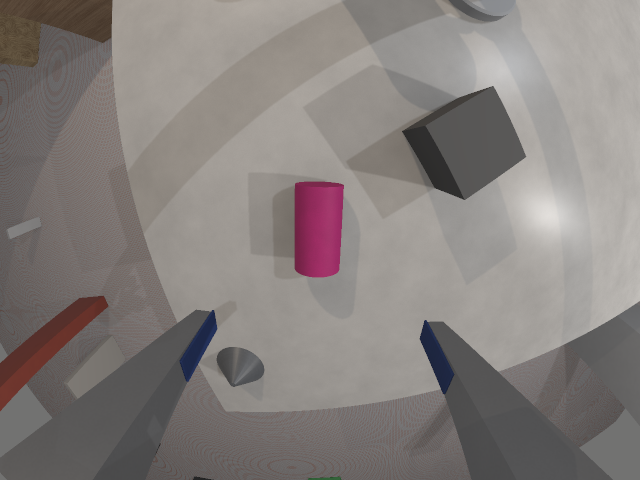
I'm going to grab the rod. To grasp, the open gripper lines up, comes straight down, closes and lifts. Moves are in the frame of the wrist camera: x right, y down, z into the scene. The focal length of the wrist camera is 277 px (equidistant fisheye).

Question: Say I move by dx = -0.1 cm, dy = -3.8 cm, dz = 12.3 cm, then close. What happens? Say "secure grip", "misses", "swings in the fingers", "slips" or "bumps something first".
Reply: slips
